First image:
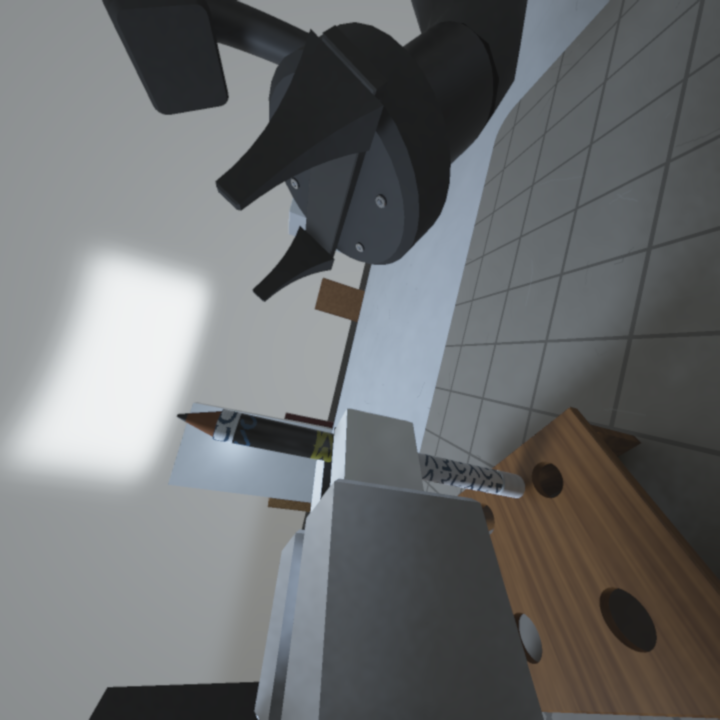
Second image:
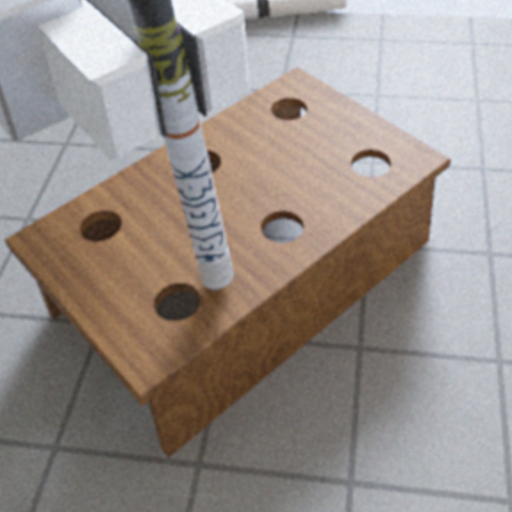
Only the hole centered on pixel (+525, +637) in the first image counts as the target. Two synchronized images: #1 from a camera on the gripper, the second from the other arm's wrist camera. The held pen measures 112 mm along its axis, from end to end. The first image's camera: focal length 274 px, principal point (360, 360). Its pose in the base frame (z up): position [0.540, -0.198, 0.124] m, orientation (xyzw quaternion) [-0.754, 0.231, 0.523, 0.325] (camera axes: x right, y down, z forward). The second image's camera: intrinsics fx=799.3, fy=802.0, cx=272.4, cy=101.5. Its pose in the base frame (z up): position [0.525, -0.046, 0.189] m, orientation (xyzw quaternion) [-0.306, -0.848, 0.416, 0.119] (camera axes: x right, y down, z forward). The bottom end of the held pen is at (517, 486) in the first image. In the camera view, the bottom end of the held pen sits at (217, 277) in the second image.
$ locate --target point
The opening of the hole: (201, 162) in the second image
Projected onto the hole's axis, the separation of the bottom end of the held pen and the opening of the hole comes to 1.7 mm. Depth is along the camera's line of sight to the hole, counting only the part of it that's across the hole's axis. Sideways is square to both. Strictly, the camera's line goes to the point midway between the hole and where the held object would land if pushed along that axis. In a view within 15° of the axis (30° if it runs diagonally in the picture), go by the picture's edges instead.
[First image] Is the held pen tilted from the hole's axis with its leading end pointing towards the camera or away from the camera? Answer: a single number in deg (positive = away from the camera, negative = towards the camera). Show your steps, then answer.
If it were straight, the held pen would be seen about 44° from end-on
It's seen about 41° from end-on
Its rear end leans 44 - 41 = 3° towards the camera, so its leading end points away from the camera
So: 3
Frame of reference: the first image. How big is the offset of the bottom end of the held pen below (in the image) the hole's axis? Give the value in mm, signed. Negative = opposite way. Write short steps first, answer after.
Leading end at (517, 486), hole at (525, 637)
Gap along the axis ≈ 1.7 mm
Pushed straight in, it lands at (520, 486)
Its miss has a component of 154.8 px up in the image
Scale that way ≈ 3.7 px/mm
Offset = 154.8 / 3.7 = 41.8 mm
So: -41.8
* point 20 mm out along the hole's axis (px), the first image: (471, 636)
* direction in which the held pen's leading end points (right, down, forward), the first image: [0.91, 0.29, 0.29]
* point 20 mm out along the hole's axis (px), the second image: (193, 108)
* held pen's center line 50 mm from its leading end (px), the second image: (180, 126)
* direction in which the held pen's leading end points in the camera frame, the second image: [0.10, 0.75, 0.65]
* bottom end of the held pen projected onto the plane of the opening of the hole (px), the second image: (218, 282)
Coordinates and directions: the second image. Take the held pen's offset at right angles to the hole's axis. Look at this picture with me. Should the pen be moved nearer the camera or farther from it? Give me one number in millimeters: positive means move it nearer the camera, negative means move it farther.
-43.2 mm
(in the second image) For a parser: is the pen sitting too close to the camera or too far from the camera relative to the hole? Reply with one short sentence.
It is too close to the camera.
